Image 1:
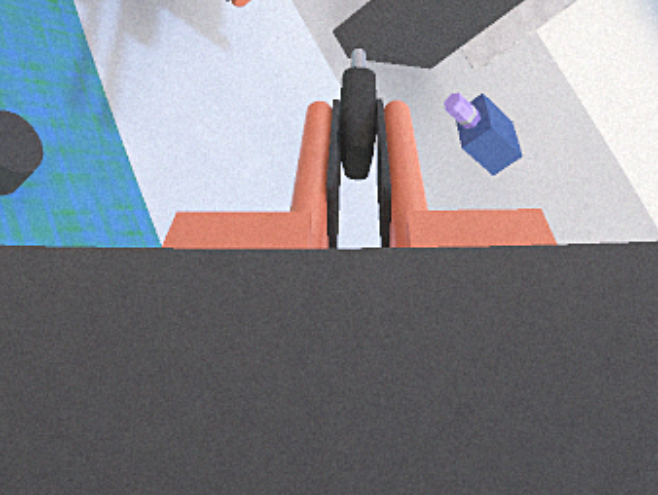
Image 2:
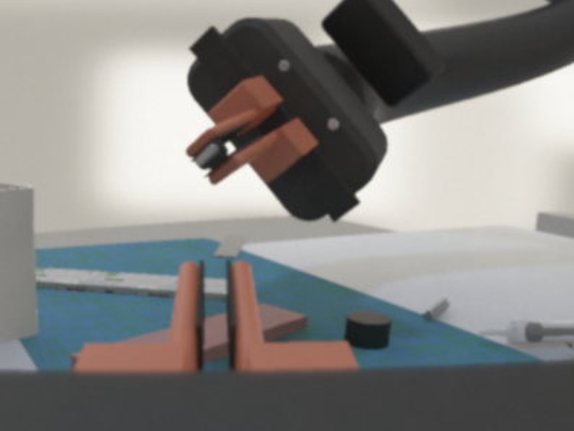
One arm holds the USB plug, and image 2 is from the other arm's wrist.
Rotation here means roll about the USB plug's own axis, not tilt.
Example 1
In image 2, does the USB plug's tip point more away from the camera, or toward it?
toward
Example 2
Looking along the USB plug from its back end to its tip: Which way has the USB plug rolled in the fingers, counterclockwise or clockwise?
clockwise
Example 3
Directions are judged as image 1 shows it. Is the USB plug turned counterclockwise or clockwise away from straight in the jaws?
clockwise
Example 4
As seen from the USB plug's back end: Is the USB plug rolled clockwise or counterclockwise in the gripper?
clockwise
